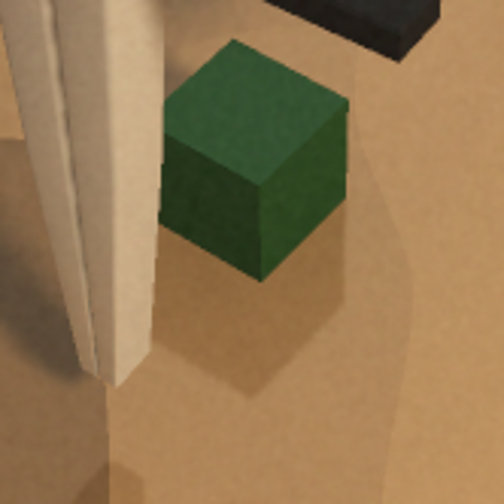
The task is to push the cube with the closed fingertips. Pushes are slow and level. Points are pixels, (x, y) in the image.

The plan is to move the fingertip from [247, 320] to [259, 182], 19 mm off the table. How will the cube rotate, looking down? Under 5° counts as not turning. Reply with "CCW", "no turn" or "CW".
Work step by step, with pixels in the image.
In the image, it goes mostly up.
The center of mass is at [247, 159]. Projected to the push's height, it's at [246, 144].
The push's line passes right of the center of mass.
Pushing up, right of the center of mass, turns it counterclockwise.
Answer: CCW
